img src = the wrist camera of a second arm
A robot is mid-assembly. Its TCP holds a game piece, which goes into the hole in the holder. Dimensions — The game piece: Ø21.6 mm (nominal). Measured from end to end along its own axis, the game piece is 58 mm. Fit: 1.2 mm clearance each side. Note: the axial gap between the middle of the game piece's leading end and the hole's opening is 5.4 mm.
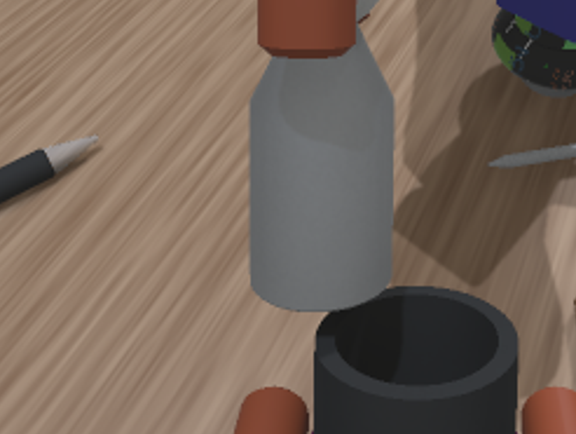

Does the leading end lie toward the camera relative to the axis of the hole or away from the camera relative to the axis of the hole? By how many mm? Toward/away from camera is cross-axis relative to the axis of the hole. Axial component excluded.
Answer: away, 7.5 mm
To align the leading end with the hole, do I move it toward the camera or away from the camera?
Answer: toward
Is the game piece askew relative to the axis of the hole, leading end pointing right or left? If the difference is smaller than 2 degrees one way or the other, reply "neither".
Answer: neither
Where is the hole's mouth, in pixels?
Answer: (416, 335)
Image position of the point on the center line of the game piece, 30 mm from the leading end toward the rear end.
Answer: (323, 86)
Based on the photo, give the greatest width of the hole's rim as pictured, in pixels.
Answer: 164 px
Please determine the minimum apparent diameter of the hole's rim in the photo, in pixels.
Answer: 91 px
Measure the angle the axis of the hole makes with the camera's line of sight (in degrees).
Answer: 60 degrees
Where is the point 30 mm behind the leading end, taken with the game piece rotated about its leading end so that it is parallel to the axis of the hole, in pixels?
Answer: (323, 86)
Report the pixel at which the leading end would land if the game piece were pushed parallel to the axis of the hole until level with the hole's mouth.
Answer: (321, 310)
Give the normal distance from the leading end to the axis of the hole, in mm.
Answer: 16.2 mm
